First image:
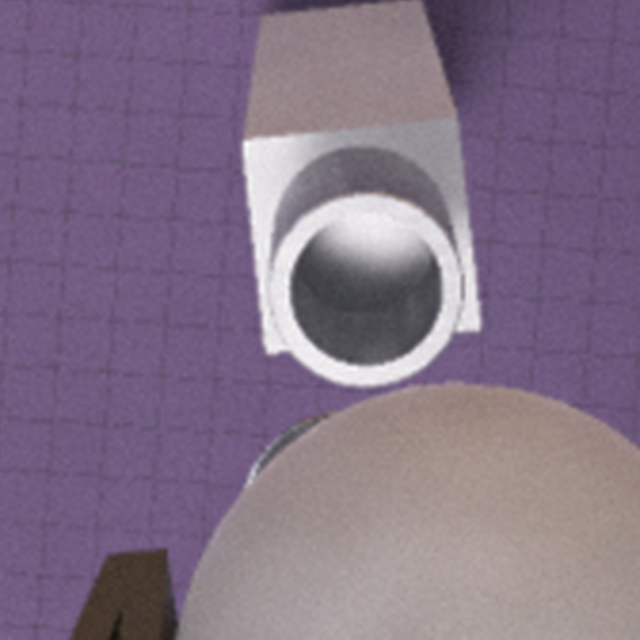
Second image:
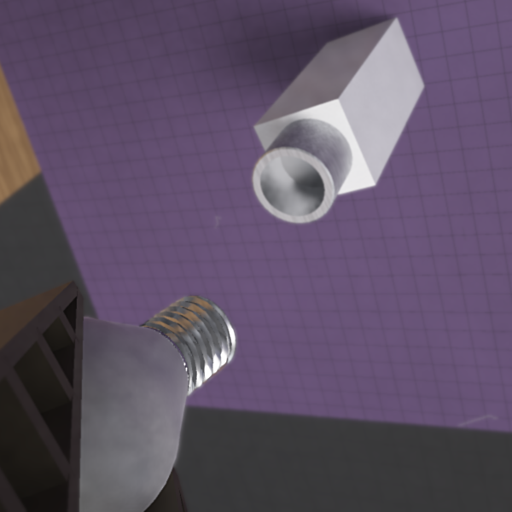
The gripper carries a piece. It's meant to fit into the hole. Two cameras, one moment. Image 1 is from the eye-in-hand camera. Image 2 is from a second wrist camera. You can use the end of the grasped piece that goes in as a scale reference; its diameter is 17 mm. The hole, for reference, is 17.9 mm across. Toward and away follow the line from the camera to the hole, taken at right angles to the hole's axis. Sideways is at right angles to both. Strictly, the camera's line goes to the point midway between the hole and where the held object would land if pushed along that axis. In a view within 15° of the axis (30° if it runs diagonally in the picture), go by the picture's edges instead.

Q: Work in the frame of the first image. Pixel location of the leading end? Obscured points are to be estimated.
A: (335, 512)

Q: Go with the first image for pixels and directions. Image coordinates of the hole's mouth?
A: (366, 290)

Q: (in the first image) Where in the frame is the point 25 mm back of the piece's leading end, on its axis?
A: (411, 621)

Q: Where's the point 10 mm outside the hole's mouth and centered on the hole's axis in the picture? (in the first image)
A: (369, 322)

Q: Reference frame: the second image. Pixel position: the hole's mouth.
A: (291, 186)

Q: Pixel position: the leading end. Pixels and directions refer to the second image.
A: (205, 330)

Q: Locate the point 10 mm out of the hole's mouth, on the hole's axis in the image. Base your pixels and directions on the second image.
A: (279, 204)

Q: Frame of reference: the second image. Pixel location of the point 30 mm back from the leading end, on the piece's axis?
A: (107, 400)

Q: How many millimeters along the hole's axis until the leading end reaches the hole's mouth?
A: 57 mm

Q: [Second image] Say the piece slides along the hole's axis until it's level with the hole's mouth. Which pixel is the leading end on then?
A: (290, 201)

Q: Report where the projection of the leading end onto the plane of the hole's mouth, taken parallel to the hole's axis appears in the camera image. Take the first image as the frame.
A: (329, 274)

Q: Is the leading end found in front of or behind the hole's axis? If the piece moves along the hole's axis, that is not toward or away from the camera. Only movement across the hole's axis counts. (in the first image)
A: In front

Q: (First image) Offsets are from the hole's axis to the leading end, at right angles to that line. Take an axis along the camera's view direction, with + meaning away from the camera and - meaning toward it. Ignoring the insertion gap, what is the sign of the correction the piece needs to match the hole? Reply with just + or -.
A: +

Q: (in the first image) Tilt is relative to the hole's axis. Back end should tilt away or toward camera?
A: away

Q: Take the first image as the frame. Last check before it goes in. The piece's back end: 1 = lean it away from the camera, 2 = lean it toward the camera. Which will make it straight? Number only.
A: 1

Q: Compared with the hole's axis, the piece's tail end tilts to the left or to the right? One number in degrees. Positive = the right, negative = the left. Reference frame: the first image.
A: 12.1

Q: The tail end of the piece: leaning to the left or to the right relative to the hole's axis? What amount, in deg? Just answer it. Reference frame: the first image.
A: Right, 12.1°

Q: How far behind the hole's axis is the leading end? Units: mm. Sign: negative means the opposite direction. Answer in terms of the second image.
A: 4

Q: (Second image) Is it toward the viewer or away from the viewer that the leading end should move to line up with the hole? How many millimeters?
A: Toward, 4 mm
